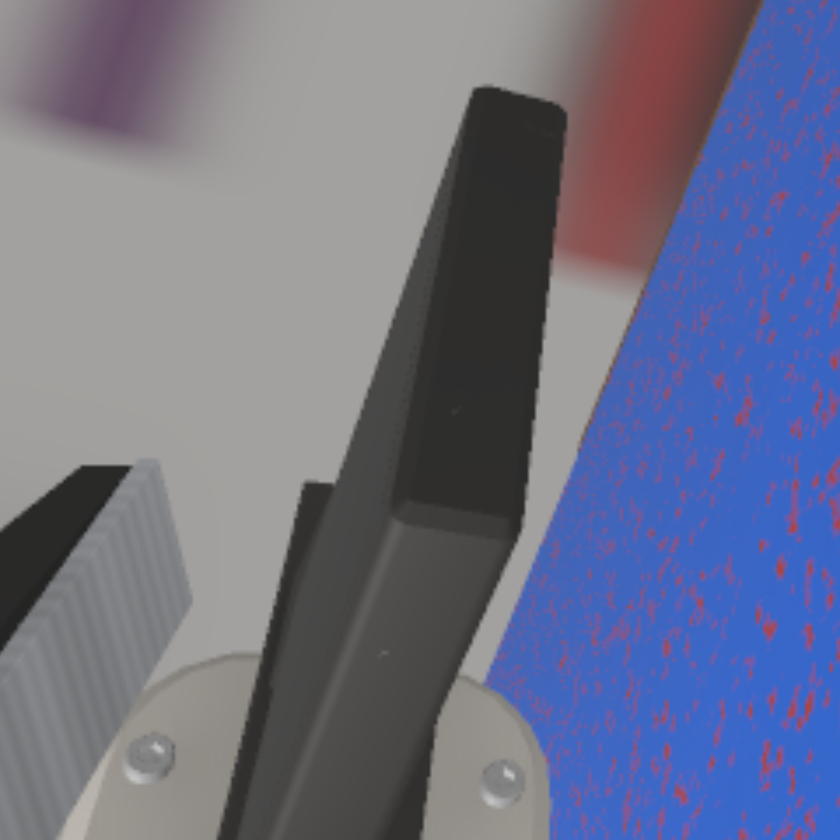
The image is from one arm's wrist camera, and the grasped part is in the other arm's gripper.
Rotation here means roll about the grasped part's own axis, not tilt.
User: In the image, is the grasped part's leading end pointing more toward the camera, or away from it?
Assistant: toward
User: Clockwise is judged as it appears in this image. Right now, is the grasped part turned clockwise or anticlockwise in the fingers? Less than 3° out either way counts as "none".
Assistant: none
